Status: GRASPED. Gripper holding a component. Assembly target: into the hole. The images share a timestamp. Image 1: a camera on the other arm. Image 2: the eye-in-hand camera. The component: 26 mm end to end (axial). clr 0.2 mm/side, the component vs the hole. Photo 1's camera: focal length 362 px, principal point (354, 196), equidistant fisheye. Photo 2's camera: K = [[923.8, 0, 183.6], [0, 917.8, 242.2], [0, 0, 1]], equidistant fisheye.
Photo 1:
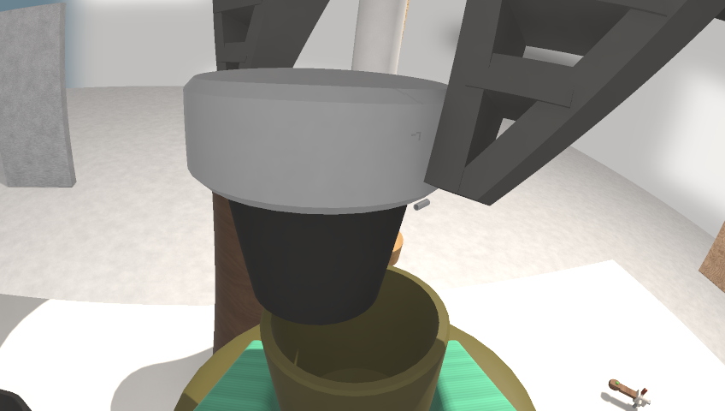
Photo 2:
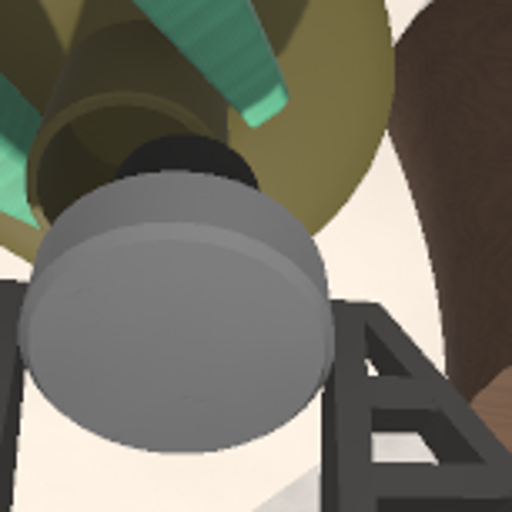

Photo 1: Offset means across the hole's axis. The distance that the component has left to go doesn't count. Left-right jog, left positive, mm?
-4.7 mm

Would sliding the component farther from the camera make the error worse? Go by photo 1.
Yes

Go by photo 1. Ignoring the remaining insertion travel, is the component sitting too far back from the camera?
Yes.

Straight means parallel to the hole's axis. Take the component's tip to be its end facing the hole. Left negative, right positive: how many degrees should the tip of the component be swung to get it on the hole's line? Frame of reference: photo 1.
4.1°

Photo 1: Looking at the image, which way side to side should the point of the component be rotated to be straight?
Right

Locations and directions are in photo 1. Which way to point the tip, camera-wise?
Away from the camera.

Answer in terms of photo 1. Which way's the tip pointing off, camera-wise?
Toward the camera.
